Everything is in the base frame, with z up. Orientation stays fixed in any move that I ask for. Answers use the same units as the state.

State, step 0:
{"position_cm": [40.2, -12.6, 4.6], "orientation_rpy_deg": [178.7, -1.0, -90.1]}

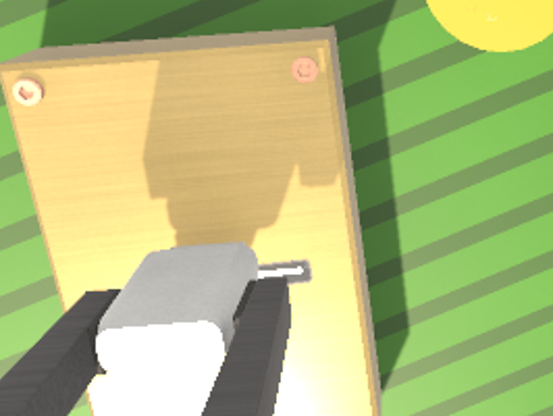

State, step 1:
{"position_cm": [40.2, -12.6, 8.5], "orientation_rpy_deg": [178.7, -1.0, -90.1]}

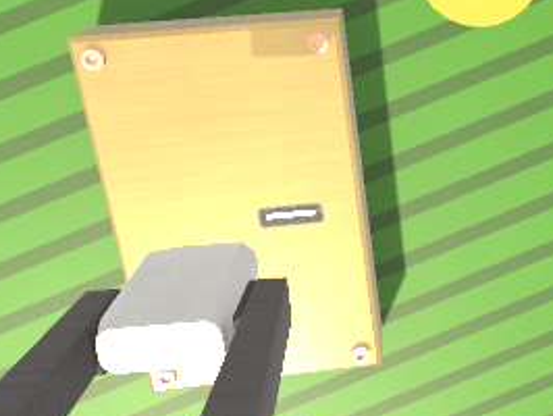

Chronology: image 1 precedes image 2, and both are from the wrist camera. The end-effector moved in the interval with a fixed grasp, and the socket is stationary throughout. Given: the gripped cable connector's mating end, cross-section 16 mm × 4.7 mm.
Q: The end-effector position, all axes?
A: [40.2, -12.6, 8.5]
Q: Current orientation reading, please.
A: [178.7, -1.0, -90.1]
